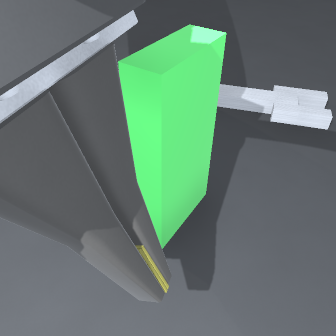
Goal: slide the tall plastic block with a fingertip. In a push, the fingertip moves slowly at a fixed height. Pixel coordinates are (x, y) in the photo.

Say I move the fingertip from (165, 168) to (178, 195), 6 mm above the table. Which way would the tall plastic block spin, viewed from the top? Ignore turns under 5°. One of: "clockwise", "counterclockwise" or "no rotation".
clockwise
